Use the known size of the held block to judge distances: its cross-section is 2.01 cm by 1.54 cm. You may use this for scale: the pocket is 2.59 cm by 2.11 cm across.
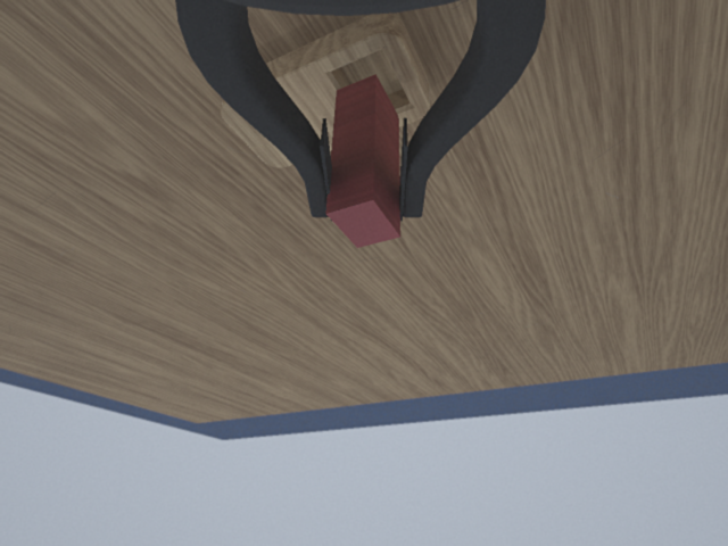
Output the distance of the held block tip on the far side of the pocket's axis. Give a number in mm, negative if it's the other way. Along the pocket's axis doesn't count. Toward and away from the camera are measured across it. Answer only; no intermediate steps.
-2
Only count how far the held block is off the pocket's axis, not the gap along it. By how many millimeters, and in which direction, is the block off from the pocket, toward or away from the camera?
2 mm toward the camera
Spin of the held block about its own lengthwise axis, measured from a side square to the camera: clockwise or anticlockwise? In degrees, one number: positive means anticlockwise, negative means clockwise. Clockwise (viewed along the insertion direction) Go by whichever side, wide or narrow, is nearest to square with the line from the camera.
27
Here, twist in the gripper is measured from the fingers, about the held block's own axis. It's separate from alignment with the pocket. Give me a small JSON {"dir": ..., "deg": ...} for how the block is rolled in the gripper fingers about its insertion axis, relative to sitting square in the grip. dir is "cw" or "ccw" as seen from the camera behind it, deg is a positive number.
{"dir": "ccw", "deg": 25}
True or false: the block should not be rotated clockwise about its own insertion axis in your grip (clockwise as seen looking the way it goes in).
False
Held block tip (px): [368, 103]
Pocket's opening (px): [371, 90]
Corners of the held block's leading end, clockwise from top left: [336, 90], [375, 73], [398, 116], [361, 129]
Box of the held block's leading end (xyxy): [336, 73, 398, 129]
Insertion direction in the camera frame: [0.03, -0.86, 0.50]
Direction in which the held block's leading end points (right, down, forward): [0.03, -0.86, 0.50]
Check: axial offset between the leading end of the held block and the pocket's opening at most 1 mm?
No
